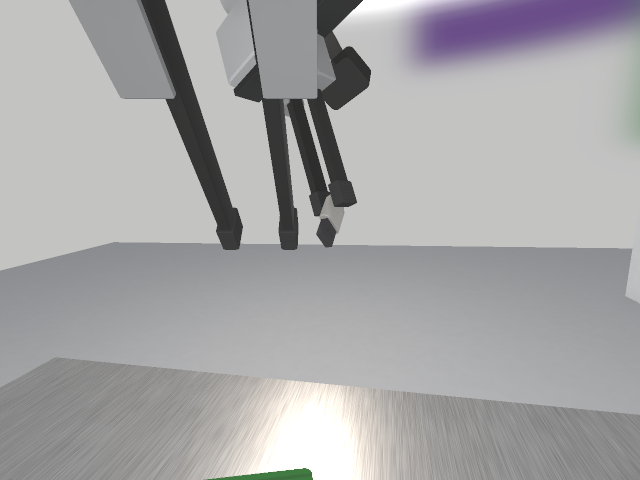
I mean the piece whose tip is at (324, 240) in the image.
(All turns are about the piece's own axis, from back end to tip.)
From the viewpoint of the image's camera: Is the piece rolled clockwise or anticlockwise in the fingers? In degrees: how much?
clockwise, 15°
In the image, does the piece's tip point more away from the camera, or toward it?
toward
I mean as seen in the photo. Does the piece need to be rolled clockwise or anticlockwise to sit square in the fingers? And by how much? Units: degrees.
anticlockwise, 15°
